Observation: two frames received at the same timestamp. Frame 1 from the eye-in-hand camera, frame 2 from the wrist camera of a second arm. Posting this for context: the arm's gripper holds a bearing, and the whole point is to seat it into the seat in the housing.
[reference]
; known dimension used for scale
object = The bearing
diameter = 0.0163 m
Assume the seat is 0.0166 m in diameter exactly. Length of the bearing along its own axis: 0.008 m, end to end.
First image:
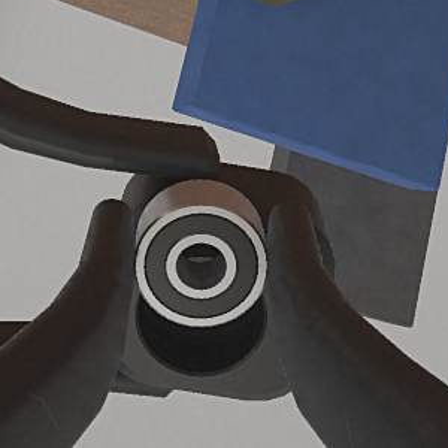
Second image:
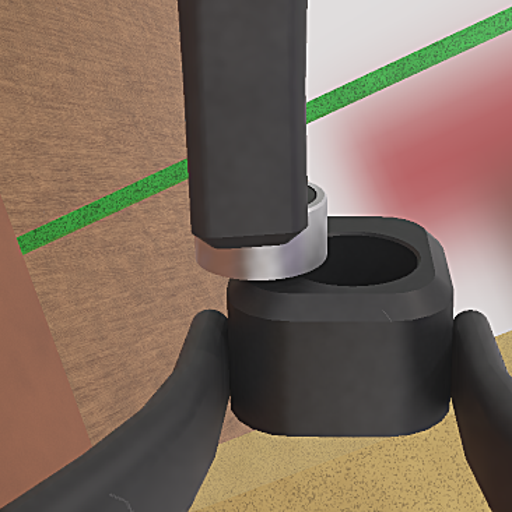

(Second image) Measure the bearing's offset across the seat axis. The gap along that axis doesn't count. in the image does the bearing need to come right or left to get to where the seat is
right

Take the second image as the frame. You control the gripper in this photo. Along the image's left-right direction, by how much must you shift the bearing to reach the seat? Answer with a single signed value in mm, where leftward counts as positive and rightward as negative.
-11.3 mm

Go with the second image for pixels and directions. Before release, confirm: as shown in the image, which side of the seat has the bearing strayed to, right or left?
Left

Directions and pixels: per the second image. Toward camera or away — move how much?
1.6 mm away from the camera.

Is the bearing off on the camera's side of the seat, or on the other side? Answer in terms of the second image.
the camera's side

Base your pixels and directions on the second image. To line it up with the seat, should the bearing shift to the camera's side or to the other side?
the other side
